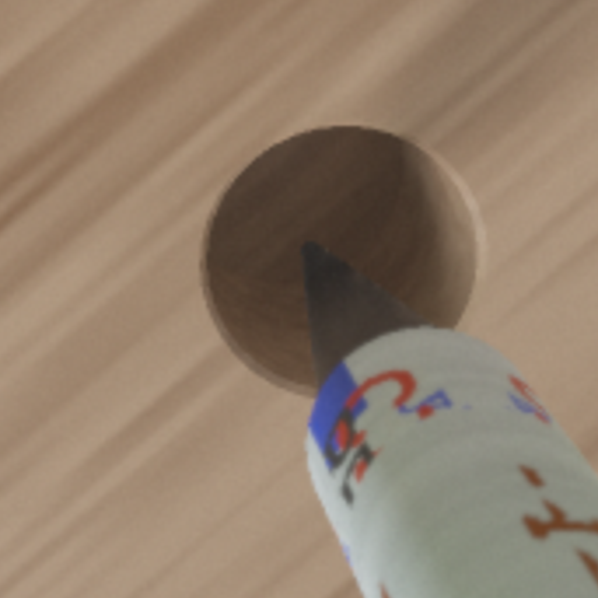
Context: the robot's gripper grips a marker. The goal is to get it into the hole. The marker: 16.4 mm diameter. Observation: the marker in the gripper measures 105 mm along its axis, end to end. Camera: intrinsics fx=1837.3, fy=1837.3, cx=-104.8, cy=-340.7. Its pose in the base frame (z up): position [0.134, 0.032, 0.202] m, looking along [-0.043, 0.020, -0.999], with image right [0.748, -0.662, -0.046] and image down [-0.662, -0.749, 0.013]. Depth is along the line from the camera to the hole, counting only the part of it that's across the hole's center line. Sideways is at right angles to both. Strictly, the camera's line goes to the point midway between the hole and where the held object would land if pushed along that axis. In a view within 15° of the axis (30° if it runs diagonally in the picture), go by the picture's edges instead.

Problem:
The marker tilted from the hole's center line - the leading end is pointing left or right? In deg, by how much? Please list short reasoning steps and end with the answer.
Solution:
Leading end at (310, 250)
30 mm back along its center line: (409, 416)
If it were straight, that would be at (409, 416)
The difference has a component of 0.0 px right
At about 14.0 px/mm, that's 0.0 / 14.0 = 0.0 mm
Its back end leans asin(0.0 / 30) = 0° that way
Answer: 0°

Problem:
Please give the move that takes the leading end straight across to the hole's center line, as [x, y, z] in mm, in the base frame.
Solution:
[1.4, -3.4, -0.3]

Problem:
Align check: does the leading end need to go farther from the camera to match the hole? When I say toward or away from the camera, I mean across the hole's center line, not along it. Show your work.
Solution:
Leading end at (310, 250), hole at (344, 261)
Gap along the axis ≈ 1.3 mm
Pushed straight in, it lands at (307, 244)
Its miss has a component of 34.1 px closer to the camera
Scale that way ≈ 10.96 px/mm
Offset = 34.1 / 10.96 = 3.1 mm
Answer: Yes

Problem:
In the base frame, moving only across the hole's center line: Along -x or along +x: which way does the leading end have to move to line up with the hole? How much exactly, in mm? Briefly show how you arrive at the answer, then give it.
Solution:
Move right ≈ 2.0 mm, along [0.98, -0.17, -0.01]
Move farther from the camera ≈ 3.1 mm, along [-0.18, -0.98, -0.08]
x: 2.0 × 0.98 + 3.1 × -0.18 = 1.4 mm
Answer: 1.4 mm +x

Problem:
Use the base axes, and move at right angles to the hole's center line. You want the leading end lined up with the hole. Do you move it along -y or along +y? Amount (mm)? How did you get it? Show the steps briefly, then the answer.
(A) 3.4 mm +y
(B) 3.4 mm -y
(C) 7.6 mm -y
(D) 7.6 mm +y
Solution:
Move right ≈ 2.0 mm, along [0.98, -0.17, -0.01]
Move farther from the camera ≈ 3.1 mm, along [-0.18, -0.98, -0.08]
y: 2.0 × -0.17 + 3.1 × -0.98 = -3.4 mm
Answer: B

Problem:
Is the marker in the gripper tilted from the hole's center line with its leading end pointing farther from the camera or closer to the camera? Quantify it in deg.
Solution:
0°

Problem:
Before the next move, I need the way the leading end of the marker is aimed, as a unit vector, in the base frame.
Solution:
[0.00, 0.08, -1.00]
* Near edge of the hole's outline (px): (274, 148)
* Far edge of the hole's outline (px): (412, 373)
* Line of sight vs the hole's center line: 26°
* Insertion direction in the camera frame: [-0.01, -0.08, 1.00]
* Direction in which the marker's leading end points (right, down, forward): [-0.01, -0.08, 1.00]
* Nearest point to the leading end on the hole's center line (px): (347, 267)
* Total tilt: 0°
